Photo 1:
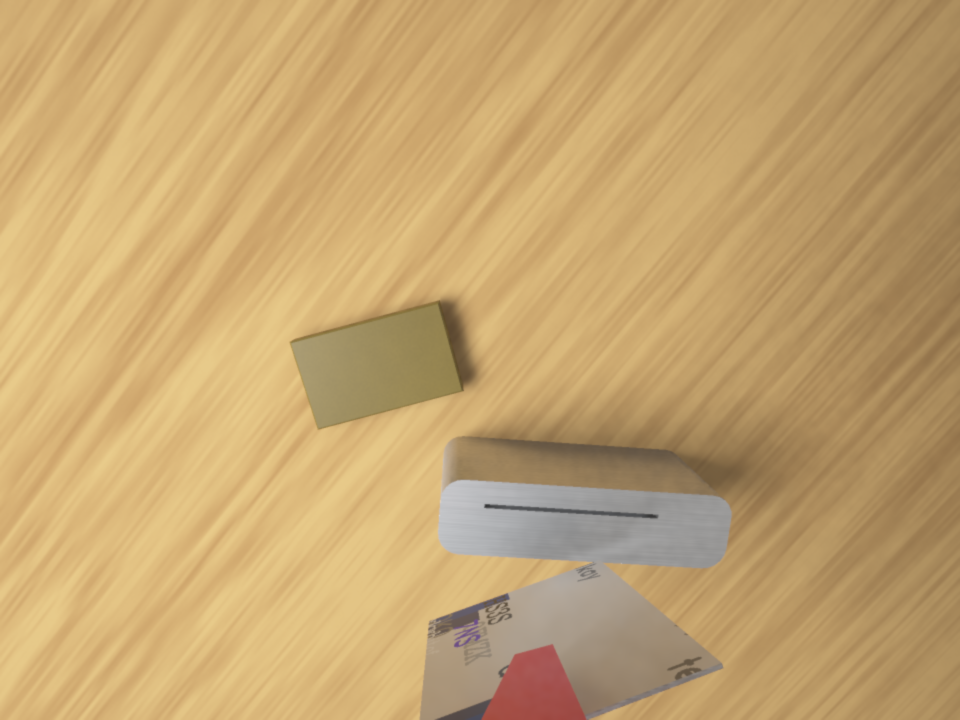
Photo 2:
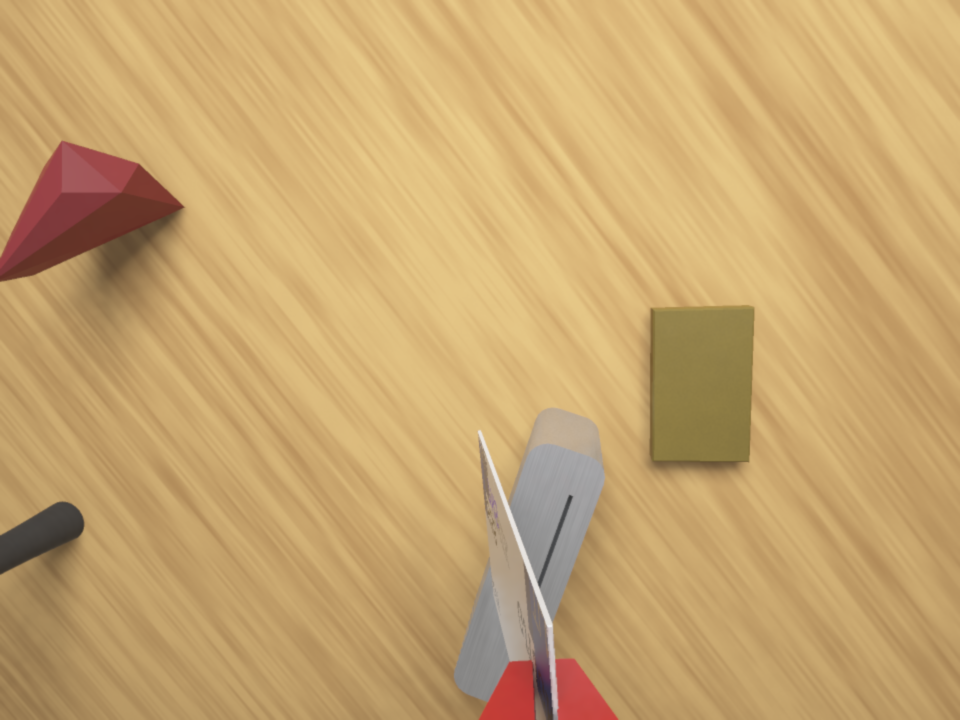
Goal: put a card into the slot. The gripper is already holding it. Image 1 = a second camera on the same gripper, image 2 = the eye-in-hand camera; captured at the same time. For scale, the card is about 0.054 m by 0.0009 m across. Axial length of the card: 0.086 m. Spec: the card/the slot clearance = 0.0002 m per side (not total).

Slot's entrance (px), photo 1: (571, 511)
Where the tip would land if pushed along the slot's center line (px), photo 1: (512, 574)
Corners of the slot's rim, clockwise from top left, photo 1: (487, 504), (655, 514), (655, 518), (487, 508)

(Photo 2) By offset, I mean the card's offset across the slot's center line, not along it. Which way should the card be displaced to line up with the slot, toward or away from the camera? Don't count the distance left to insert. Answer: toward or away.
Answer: away

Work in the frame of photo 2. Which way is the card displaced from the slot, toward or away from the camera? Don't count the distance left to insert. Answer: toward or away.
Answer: toward

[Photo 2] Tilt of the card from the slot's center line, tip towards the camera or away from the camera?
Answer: Towards

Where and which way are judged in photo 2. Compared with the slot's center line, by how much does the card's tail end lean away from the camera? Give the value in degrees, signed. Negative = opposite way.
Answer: 2
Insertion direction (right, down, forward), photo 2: [0.14, -0.17, 0.97]
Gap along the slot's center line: 9.8 mm

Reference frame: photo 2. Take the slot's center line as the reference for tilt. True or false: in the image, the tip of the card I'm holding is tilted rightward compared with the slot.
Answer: False
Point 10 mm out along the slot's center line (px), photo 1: (578, 525)
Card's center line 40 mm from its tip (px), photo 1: (534, 634)
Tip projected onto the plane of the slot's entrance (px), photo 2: (491, 502)
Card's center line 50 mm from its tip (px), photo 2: (518, 624)
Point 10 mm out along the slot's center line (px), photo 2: (541, 589)
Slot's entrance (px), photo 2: (543, 572)
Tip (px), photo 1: (515, 591)
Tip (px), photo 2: (487, 515)

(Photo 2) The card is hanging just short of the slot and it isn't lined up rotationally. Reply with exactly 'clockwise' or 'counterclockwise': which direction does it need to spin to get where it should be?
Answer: clockwise

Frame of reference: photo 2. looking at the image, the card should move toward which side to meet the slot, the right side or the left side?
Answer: the right side

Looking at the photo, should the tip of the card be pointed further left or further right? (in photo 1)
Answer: It should be pointed further right.

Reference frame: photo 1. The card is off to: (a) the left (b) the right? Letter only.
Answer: a

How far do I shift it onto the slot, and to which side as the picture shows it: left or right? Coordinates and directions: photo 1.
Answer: 23.1 mm to the right

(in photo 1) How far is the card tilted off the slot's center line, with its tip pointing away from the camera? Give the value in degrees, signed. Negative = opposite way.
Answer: 16

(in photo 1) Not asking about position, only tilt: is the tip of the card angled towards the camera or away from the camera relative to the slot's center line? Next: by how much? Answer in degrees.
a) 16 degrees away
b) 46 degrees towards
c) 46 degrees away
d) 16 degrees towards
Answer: a
